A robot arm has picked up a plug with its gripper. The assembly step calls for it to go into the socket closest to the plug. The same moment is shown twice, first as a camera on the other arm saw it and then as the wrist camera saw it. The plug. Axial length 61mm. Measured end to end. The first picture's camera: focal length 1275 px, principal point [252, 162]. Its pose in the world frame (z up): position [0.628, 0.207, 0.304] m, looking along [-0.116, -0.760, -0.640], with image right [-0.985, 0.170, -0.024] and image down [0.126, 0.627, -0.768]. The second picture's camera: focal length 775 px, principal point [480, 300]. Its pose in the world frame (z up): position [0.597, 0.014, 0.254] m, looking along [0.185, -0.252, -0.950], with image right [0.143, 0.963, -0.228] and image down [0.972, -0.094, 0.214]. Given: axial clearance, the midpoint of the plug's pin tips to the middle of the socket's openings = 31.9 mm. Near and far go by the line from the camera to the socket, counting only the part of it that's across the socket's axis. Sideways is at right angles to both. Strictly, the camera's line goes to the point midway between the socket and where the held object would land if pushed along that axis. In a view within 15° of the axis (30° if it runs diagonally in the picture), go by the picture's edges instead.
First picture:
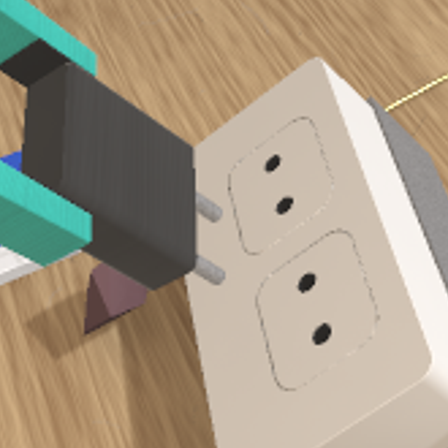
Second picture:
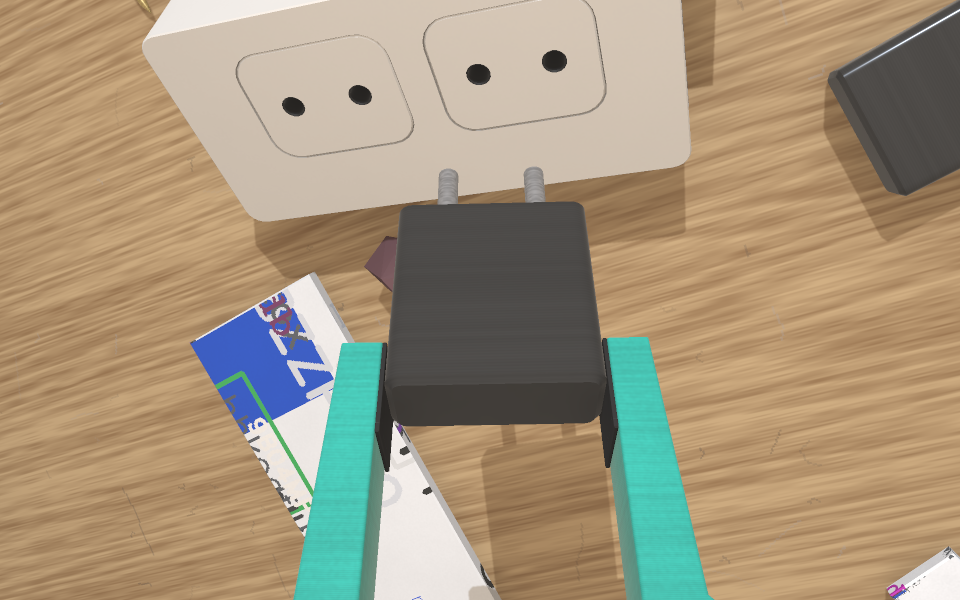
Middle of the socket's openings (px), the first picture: [314, 307]
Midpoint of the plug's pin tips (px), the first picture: [218, 246]
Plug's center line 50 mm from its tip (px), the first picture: [77, 156]
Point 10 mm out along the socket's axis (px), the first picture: [291, 289]
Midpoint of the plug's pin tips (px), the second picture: [490, 173]
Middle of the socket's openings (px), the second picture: [515, 68]
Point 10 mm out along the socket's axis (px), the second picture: [513, 92]
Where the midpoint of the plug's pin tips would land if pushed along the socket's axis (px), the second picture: [501, 89]
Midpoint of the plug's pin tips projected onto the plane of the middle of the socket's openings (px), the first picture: [294, 305]
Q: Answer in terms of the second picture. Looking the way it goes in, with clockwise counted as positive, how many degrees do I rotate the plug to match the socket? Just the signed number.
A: -13
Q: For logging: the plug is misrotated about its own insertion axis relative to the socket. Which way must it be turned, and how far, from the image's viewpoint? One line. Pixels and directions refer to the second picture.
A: counterclockwise 13 degrees
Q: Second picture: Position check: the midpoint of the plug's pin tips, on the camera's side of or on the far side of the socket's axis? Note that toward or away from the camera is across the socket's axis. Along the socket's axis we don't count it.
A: Far side
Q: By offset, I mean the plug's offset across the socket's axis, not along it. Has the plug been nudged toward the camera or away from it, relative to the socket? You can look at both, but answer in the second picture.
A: Away from it
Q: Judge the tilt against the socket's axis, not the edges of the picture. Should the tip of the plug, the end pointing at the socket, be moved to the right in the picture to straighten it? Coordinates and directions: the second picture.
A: Yes
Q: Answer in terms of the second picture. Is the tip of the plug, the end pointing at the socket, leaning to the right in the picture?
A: No
